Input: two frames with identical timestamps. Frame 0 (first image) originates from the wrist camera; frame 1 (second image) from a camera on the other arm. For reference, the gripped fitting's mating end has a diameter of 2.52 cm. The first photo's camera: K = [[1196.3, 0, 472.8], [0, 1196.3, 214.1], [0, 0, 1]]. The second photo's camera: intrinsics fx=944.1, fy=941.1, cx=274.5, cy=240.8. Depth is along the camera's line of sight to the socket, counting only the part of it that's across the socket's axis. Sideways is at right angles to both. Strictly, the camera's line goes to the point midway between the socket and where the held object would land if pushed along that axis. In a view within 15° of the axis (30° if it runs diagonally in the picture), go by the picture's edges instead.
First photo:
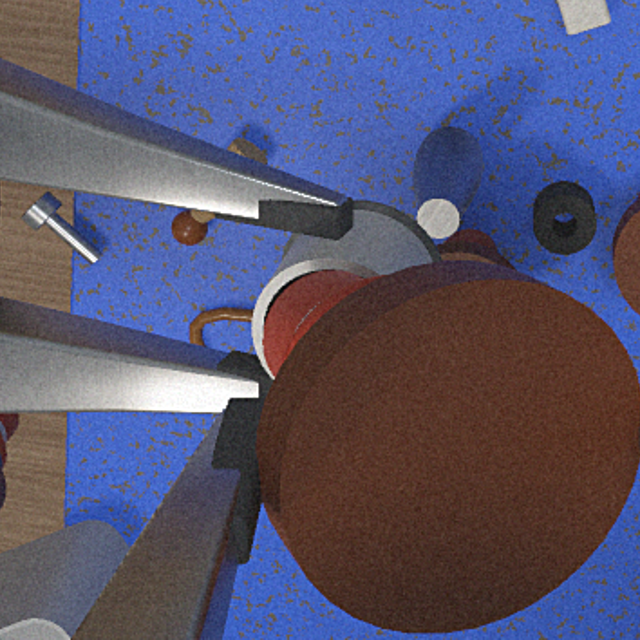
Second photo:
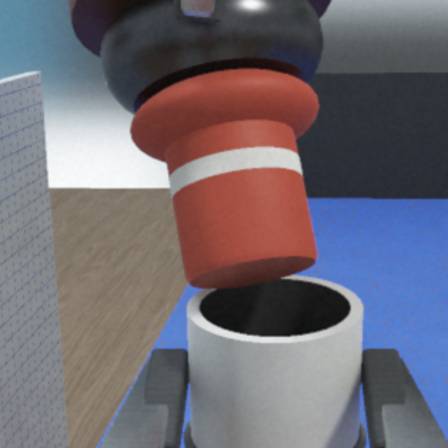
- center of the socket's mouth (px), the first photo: [334, 336]
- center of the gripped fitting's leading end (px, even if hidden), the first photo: [325, 333]
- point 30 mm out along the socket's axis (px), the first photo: [296, 415]
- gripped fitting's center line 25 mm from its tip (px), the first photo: [372, 372]
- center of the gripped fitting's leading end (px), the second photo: [252, 273]
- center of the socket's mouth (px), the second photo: [275, 305]
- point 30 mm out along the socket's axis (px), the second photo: [275, 151]
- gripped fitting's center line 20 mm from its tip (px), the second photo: [234, 172]
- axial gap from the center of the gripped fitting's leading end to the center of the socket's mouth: 6.7 mm
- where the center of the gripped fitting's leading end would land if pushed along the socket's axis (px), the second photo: [253, 306]
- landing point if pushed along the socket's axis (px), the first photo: [333, 317]
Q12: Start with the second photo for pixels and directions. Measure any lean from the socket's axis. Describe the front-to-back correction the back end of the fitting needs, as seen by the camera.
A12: Leaning toward the camera
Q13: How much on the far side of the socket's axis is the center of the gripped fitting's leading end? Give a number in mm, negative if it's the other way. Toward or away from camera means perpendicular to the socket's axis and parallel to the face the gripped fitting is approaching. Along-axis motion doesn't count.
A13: -0.3
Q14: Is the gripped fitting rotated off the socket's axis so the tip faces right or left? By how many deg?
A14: right, 10.1 degrees
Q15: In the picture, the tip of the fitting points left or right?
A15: right
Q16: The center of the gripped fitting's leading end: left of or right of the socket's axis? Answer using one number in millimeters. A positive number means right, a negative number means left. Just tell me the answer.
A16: -4.1
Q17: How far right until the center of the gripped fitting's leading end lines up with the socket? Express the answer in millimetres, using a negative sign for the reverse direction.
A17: 4.1
